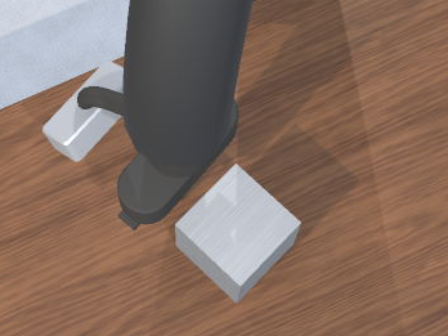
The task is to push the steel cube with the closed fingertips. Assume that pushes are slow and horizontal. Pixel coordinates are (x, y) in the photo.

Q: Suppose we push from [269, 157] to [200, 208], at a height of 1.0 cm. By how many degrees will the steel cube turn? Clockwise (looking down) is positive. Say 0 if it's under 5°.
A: -51
